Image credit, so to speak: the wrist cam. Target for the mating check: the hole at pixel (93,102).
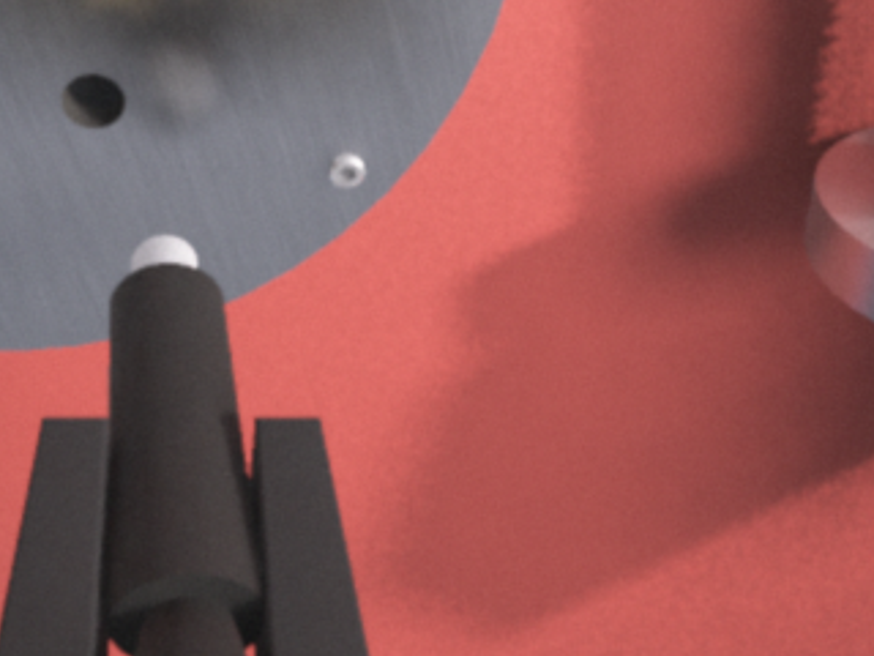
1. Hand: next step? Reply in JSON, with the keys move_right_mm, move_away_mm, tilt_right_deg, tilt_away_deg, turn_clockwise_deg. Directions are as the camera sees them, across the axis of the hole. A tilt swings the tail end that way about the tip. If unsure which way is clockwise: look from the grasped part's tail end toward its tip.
{"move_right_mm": -10.8, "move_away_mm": -11.3, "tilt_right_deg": -3, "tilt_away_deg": 0, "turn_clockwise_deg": 0}
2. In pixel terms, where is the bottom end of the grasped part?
(163, 259)
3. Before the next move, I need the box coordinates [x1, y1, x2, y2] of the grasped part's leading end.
[133, 235, 193, 282]
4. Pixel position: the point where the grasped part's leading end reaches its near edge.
(166, 235)
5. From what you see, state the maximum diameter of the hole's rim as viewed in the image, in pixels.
62
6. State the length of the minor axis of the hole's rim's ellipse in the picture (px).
53
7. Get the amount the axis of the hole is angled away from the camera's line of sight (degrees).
32
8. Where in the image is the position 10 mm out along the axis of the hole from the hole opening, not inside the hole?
(87, 142)
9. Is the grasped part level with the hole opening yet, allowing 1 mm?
no
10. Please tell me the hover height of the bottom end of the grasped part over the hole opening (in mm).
18.3
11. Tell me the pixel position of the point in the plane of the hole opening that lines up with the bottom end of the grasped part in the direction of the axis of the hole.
(165, 175)
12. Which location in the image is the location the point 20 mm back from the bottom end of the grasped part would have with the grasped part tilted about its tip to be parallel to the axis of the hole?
(161, 377)
